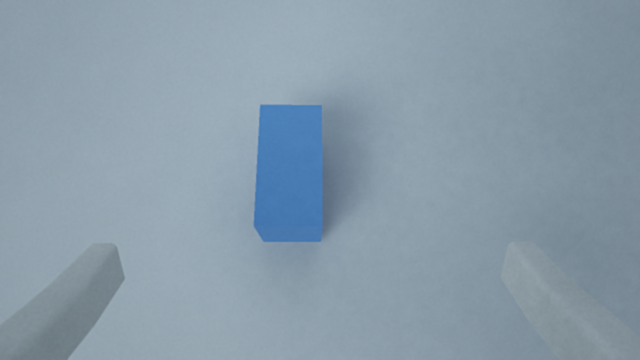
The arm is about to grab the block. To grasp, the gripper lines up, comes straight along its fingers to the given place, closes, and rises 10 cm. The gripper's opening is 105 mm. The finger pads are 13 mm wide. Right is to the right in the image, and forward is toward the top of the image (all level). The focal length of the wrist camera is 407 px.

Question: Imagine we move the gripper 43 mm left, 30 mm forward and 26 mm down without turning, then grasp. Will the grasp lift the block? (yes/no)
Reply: yes

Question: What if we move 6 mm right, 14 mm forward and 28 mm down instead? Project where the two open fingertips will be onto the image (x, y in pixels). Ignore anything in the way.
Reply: (179, 232) and (479, 231)
